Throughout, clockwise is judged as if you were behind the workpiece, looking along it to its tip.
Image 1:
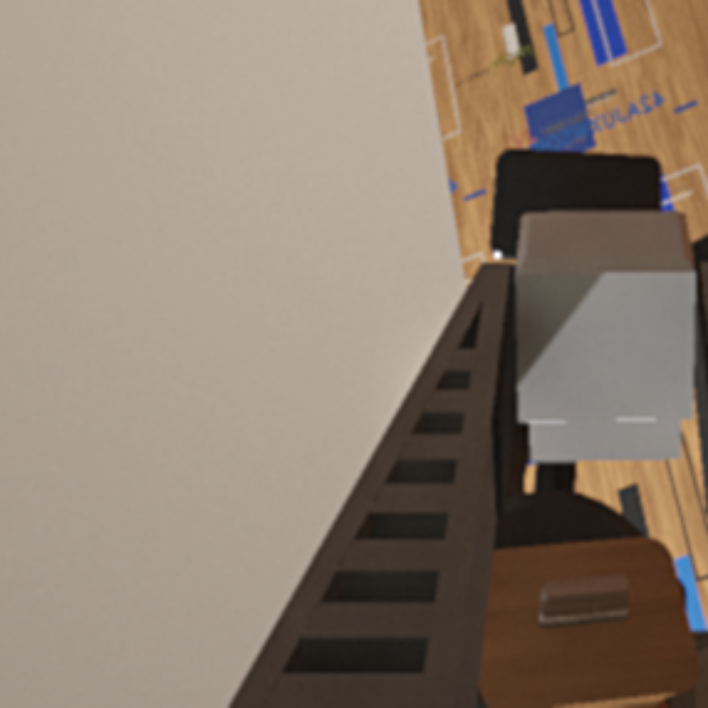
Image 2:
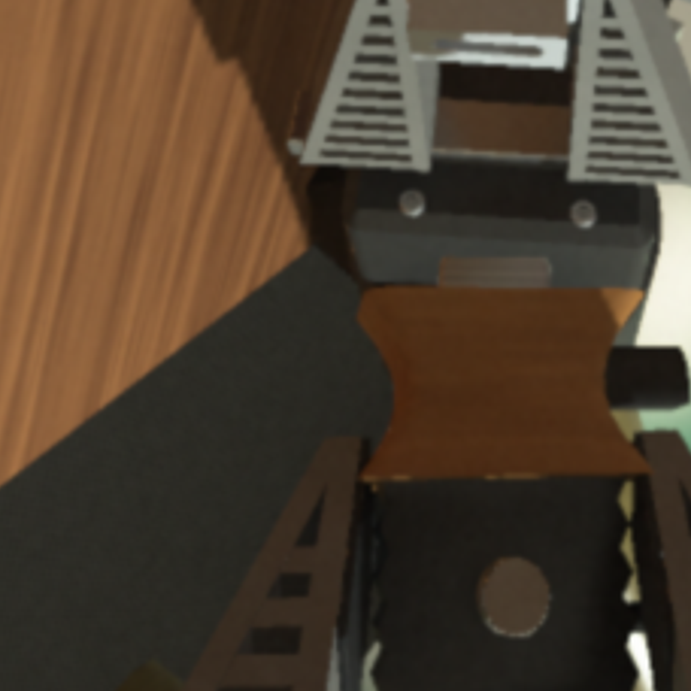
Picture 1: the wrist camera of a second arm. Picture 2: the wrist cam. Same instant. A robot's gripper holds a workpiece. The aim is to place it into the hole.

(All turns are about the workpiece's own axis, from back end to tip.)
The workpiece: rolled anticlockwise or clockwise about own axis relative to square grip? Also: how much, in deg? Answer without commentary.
clockwise, 9°
